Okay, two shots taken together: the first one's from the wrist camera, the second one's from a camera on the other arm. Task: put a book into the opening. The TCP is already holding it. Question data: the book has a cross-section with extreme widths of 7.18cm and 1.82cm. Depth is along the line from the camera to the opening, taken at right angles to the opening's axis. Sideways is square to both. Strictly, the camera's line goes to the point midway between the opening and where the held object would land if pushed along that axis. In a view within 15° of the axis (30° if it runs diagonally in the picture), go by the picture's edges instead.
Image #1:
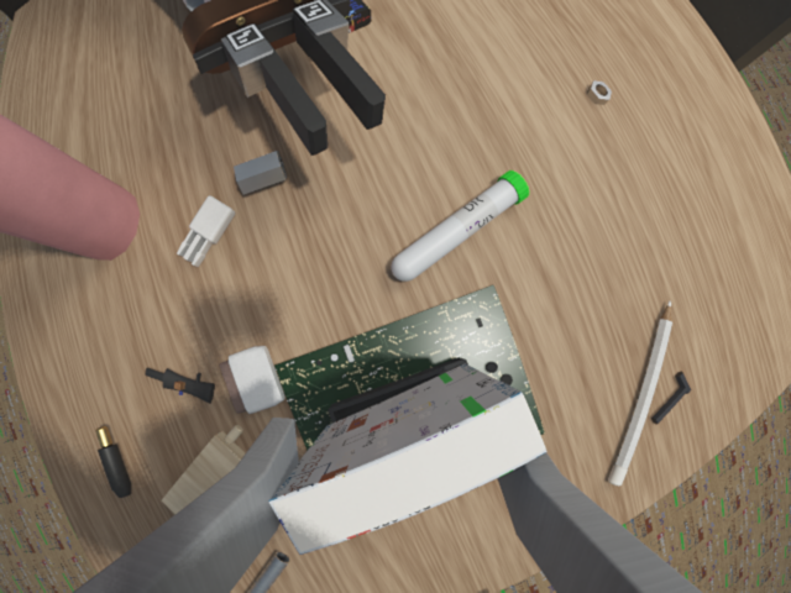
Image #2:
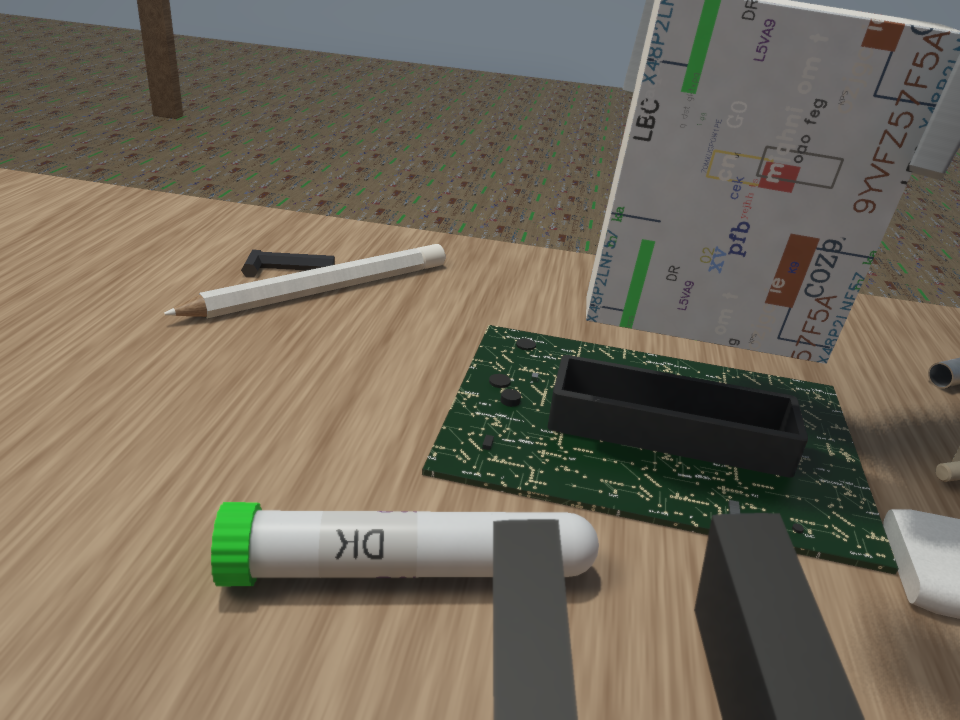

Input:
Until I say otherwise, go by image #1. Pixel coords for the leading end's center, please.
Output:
(403, 413)
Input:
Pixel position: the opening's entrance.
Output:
(405, 406)
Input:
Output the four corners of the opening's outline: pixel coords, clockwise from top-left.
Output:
(333, 411), (463, 363), (476, 399), (347, 447)
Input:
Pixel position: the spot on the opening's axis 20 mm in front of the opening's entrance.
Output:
(407, 414)
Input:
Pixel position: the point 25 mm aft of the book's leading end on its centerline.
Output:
(404, 425)
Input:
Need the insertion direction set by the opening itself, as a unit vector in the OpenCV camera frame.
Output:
[-0.04, 0.09, 1.00]
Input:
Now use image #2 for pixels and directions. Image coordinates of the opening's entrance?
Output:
(677, 394)
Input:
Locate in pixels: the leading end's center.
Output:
(701, 328)
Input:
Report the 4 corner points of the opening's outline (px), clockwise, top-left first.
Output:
(569, 358), (790, 398), (799, 434), (561, 389)
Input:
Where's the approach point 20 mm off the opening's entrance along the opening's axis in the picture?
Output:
(691, 341)
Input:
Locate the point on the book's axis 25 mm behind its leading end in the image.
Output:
(726, 254)
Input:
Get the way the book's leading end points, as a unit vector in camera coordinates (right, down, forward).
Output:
[-0.13, 0.84, 0.53]
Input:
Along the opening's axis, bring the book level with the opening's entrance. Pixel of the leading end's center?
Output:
(682, 399)
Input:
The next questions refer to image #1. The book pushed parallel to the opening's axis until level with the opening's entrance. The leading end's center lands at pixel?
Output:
(400, 403)
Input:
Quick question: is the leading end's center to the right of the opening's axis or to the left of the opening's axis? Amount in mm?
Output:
2.4 mm left
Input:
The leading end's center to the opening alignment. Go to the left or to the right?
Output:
Right
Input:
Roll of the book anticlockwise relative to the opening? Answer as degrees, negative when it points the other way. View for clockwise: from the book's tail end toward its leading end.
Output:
5
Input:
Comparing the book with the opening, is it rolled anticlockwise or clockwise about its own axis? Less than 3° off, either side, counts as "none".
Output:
Anticlockwise
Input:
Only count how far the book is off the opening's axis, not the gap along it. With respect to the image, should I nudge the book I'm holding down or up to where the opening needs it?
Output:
down
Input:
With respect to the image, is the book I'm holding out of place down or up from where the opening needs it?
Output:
up
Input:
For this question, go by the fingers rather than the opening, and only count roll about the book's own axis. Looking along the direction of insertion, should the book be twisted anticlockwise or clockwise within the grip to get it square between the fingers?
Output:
clockwise
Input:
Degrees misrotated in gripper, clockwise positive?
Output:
-26°
